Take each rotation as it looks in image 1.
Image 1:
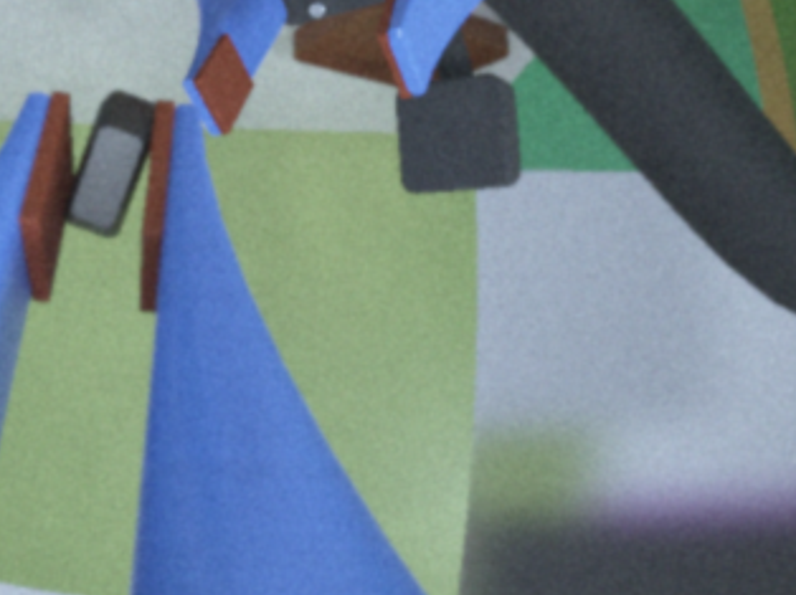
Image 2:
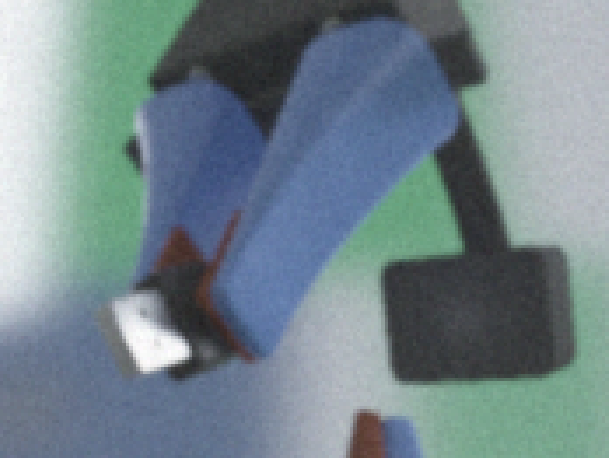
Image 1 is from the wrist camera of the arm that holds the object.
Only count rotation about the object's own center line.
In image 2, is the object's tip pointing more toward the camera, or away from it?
Toward

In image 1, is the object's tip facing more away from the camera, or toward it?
Away

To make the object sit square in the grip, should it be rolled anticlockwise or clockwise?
Anticlockwise

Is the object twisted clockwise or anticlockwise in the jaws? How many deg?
Clockwise, 16°
